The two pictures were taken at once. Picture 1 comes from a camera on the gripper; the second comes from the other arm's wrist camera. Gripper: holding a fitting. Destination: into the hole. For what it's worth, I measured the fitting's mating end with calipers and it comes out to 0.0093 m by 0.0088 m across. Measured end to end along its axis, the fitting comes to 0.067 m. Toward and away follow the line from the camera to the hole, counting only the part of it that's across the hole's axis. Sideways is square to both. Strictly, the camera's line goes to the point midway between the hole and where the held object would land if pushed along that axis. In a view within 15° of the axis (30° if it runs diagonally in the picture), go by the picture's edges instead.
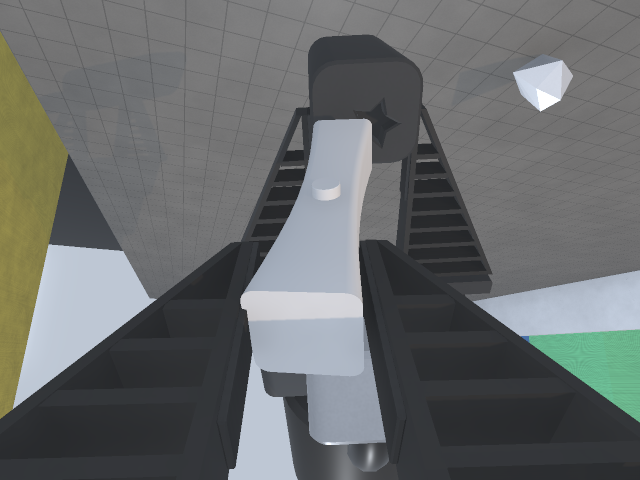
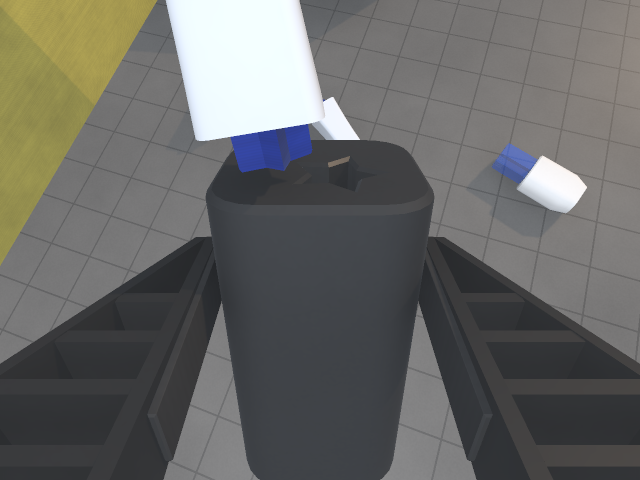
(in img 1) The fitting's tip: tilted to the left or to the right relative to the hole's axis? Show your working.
Tip at (344, 139)
50 mm back along its center line: (321, 253)
If it were straight, that would be at (372, 246)
The difference has a component of 50.0 px to the left
At about 6.49 px/mm, that's 50.0 / 6.49 = 7.7 mm
Its tail end leans asin(7.7 / 50) = 9° that way, so its tip points to the right
Answer: right
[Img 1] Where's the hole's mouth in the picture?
(374, 124)
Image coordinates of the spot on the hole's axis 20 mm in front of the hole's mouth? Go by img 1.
(388, 151)
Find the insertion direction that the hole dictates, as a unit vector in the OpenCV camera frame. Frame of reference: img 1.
[-0.03, -0.53, 0.85]
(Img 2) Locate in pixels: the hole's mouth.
(337, 172)
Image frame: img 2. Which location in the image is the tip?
(274, 159)
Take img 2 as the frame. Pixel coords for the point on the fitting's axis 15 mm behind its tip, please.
(243, 24)
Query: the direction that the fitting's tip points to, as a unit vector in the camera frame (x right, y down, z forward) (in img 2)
[0.15, 0.84, 0.52]
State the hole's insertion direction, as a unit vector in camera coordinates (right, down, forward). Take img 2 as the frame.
[0.00, 0.86, 0.51]
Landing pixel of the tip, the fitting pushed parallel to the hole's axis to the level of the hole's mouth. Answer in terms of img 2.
(275, 180)
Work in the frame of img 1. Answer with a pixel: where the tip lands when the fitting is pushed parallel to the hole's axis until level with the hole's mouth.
(344, 136)
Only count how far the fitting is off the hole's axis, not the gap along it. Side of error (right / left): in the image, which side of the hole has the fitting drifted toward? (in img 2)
Left
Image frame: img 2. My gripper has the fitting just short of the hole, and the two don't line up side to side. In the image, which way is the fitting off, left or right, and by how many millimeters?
Left, 8.1 mm
